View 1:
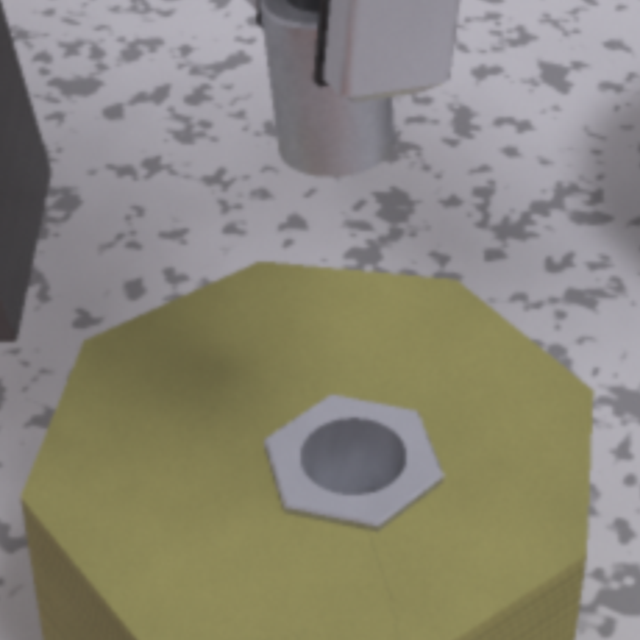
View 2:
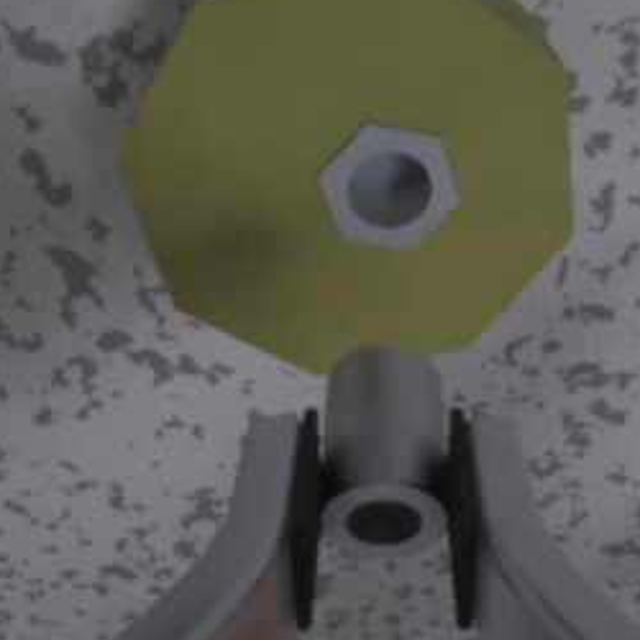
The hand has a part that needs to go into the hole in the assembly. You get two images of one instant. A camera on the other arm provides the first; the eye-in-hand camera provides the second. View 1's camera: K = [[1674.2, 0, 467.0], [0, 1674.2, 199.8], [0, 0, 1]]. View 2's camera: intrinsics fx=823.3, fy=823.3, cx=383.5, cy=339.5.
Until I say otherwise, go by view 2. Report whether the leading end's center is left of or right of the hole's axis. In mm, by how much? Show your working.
Leading end at [383, 386], hole at [389, 191]
Gap along the axis ≈ 54.7 mm
Pushed straight in, it lands at [365, 195]
Its miss has a component of 24.3 px left
Scale that way ≈ 5.32 px/mm
Offset = 24.3 / 5.32 = 4.6 mm
=> 4.6 mm left

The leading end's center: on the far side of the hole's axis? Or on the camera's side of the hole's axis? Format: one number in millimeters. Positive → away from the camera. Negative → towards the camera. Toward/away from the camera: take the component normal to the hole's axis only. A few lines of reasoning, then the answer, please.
View 2: leading end at [383, 386], hole at [389, 191]
View 1: leading end at [337, 143], hole at [353, 455]
Let g be the gap along the axis, d the offset away from view 2's camera, and s the offset to the right in view 2
s ≈ -4.6 mm
In view 2 it looks 25.7 mm out along the axis: 0.47 g + 0.88 d + 0.03 s = 25.7
In view 1 it looks 40.8 mm out along the axis: 0.7 g - 0.39 d - 0.6 s = 40.8
Solving: g = 54.5 mm, d = 0.3 mm
=> 0.3

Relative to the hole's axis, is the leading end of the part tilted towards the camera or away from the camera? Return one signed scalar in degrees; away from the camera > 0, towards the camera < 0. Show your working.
Leading end at [383, 386]
20 mm back along its center line: [383, 506]
If it were straight, that would be at [394, 498]
The difference has a component of 7.1 px away from the camera
At about 5.7 px/mm, that's 7.1 / 5.7 = 1.2 mm
Its tail end leans asin(1.2 / 20) = 3° that way, so its leading end points towards the camera
=> -3
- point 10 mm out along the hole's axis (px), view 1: [354, 407]
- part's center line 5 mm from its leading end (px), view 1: [333, 111]
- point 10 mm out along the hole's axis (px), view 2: [393, 217]
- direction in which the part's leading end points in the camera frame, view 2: [0.00, -0.67, 0.75]
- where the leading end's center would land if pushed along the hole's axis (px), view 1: [335, 438]

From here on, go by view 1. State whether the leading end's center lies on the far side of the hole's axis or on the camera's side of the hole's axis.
far side

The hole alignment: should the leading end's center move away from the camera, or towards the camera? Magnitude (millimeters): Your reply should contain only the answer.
3.7 mm towards
